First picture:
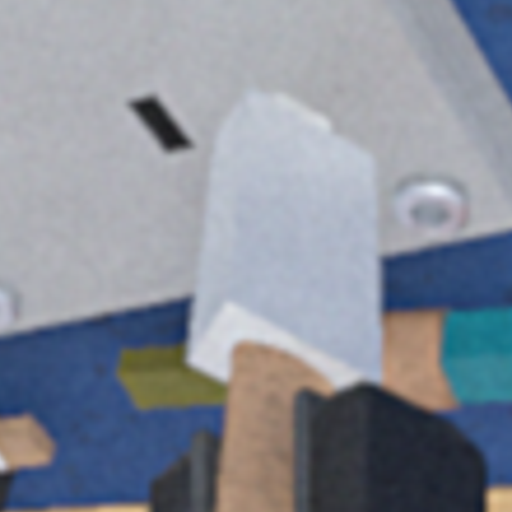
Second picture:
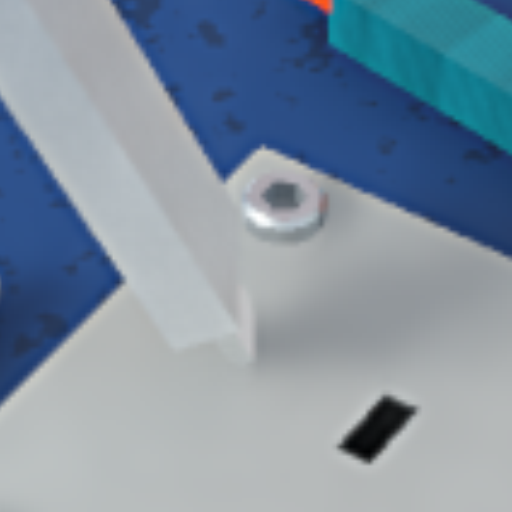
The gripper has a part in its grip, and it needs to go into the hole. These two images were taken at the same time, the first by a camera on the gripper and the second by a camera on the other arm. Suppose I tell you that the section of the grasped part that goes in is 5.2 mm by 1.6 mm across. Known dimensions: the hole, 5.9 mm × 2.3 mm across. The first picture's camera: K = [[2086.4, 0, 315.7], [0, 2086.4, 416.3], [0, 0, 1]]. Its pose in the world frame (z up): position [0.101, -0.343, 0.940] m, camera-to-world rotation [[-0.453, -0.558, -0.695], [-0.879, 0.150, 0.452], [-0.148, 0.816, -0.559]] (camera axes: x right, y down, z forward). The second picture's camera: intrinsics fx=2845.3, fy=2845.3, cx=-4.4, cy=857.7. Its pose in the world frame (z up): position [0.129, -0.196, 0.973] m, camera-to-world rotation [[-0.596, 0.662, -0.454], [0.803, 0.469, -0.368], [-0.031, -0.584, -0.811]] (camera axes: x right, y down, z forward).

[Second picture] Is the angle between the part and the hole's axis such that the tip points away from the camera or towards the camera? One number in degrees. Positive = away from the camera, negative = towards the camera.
8
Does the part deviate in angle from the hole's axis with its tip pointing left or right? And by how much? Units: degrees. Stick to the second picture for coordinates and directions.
25° right
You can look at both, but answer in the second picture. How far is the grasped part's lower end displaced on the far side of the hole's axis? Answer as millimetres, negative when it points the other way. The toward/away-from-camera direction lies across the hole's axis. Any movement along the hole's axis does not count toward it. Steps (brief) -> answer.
The second picture: tip at (246, 342), hole at (377, 428)
The first picture: tip at (296, 109), hole at (161, 124)
Let g be the gap along the axis, d the offset away from the second picture's camera, and s the offset to the right in the second picture
s ≈ -9.5 mm
In the second picture it looks 5.1 mm out along the axis: 0.7 g + 0.71 d + 0.02 s = 5.1
In the first picture it looks 9.7 mm across the axis (right is positive): 0.94 d - 0.34 s = 9.7
Solving: g = 0.6 mm, d = 6.9 mm
Final answer: 6.9
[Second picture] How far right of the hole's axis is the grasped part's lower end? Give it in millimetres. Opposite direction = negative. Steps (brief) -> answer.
Tip at (246, 342), hole at (377, 428)
Gap along the axis ≈ 0.7 mm
Pushed straight in, it lands at (246, 349)
Its miss has a component of 137.3 px left
Scale that way ≈ 14.43 px/mm
Offset = 137.3 / 14.43 = 9.5 mm
Final answer: -9.5
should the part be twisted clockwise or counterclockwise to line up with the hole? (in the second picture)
clockwise
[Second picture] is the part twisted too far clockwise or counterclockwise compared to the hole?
counterclockwise
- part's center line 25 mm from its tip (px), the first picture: (290, 256)
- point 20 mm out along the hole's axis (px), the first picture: (109, 325)
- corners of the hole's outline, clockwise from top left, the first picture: (129, 103), (154, 96), (192, 145), (167, 152)
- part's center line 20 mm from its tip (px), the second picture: (127, 157)
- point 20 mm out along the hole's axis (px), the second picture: (402, 204)
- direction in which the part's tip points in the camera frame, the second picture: [0.45, 0.46, 0.76]
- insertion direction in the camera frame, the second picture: [0.03, 0.58, 0.81]
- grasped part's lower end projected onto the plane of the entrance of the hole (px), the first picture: (298, 103)
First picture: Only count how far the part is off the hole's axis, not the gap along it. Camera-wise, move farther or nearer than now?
Farther
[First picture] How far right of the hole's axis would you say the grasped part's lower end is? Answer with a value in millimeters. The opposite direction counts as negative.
10.0
